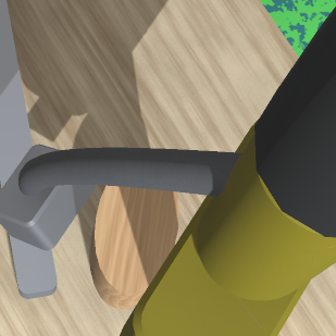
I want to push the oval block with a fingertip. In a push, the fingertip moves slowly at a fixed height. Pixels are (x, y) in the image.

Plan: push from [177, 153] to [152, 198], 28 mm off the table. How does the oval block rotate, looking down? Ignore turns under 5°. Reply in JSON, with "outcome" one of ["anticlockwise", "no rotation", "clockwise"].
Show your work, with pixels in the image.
In the image, it goes mostly down.
The center of mass is at [132, 234]. Projected to the push's height, it's at [134, 230].
The push's line passes through the center of mass.
Pushing down, through the center of mass, slides it with almost no turn.
Answer: {"outcome": "no rotation"}
